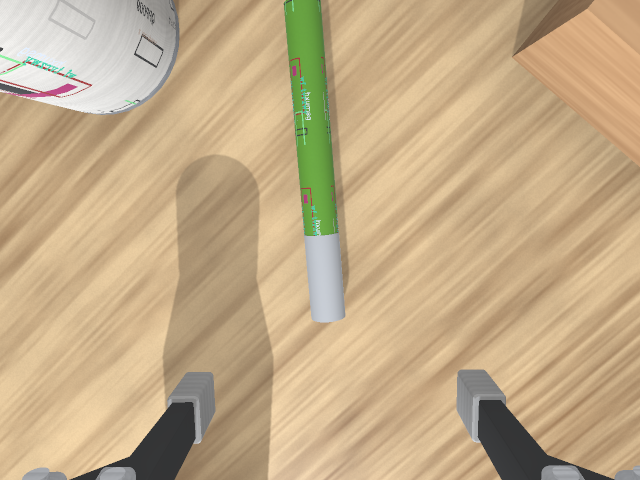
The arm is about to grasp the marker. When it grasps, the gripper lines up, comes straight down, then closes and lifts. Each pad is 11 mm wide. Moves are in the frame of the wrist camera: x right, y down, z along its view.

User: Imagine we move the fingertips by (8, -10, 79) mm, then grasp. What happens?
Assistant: It's held firmly, and lifts cleanly.
